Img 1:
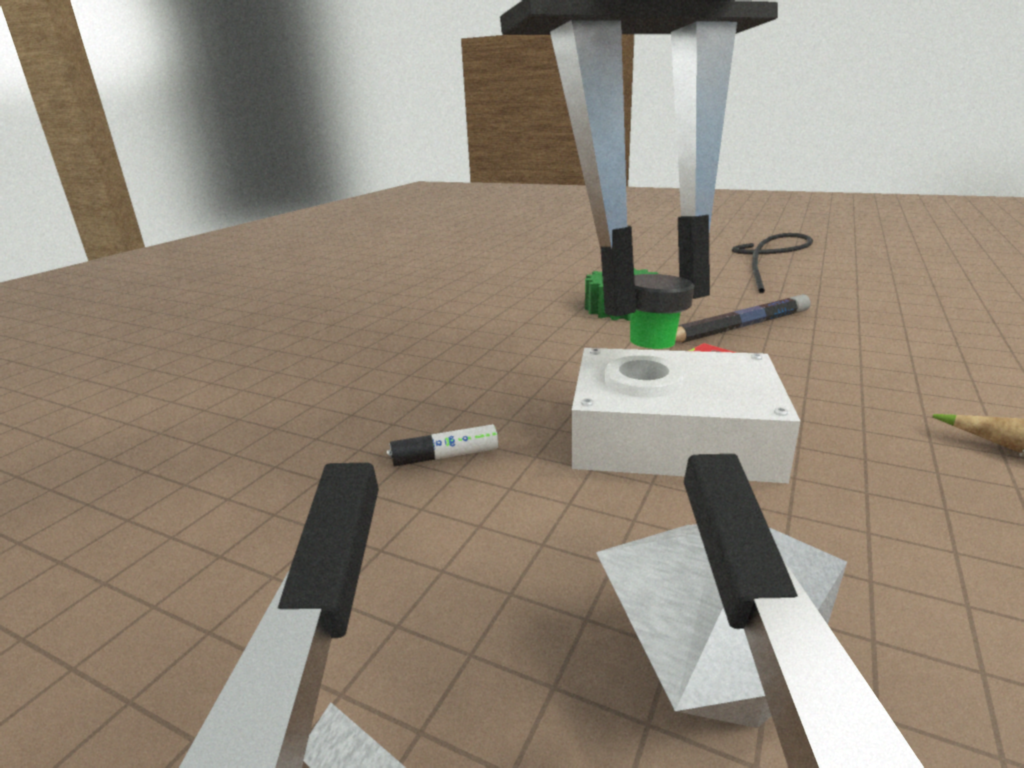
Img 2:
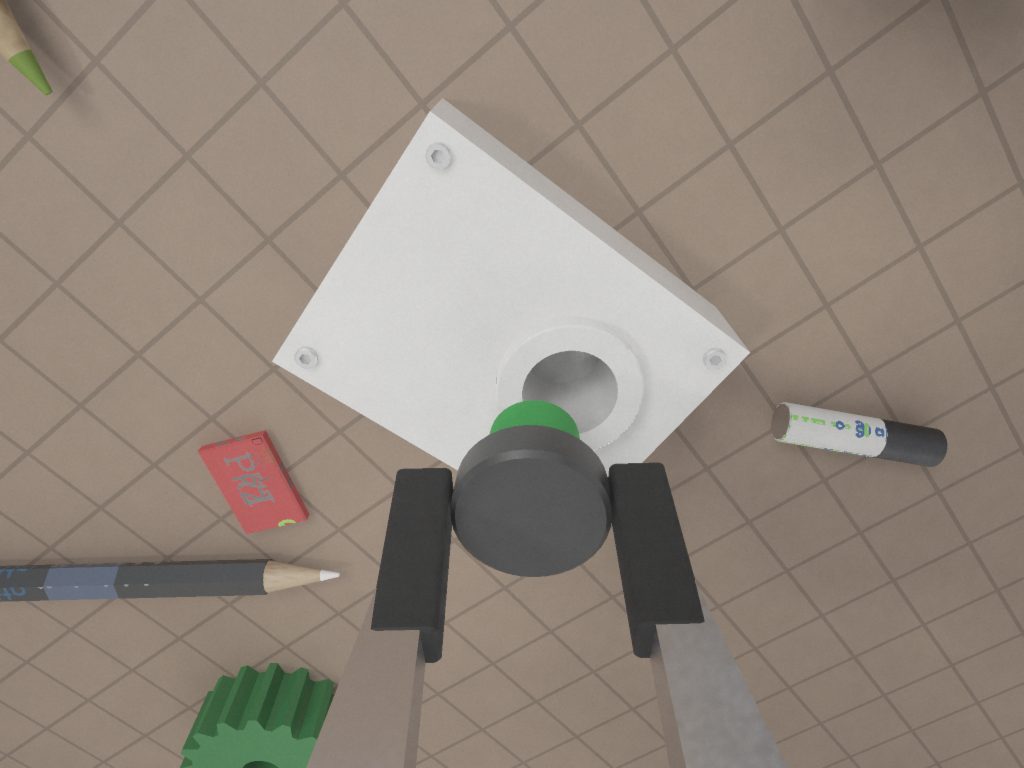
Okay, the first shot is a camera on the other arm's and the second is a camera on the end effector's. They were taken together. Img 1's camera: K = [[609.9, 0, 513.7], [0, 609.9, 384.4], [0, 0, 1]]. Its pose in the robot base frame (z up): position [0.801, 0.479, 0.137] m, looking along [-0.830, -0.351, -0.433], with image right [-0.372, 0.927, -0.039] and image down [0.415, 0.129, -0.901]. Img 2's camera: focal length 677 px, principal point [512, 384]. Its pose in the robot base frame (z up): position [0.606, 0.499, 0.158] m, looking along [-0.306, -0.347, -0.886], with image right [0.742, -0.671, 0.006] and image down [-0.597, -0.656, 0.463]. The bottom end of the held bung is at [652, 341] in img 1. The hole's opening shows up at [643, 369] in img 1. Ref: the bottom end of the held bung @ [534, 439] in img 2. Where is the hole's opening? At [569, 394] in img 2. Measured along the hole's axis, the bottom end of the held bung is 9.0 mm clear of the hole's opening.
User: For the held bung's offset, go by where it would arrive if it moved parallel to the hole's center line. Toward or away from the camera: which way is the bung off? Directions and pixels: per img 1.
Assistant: Away from the camera

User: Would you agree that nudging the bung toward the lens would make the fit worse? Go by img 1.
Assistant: No

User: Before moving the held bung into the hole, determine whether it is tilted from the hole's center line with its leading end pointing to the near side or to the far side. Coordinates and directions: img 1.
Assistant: Near side

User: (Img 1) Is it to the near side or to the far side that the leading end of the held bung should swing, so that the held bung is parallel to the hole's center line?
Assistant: Far side

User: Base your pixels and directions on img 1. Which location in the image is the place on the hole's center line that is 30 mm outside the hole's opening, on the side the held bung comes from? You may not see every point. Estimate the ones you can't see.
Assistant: [648, 299]

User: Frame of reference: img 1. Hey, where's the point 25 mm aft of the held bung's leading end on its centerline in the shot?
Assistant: [658, 282]

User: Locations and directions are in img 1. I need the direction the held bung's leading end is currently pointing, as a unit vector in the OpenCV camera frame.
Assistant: [-0.01, 0.92, 0.39]

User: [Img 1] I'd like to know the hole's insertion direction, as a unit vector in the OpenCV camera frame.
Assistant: [0.04, 0.90, 0.43]

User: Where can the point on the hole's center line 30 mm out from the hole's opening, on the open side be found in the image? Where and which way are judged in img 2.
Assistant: [584, 476]

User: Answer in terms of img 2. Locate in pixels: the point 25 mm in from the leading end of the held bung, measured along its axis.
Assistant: [530, 518]

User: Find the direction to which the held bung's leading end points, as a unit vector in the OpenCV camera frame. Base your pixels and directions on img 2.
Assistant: [0.06, -0.48, 0.88]

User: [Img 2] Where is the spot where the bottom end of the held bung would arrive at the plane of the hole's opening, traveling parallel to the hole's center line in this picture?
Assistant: [533, 416]

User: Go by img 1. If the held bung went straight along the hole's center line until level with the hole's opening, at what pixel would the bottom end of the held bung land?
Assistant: [650, 361]
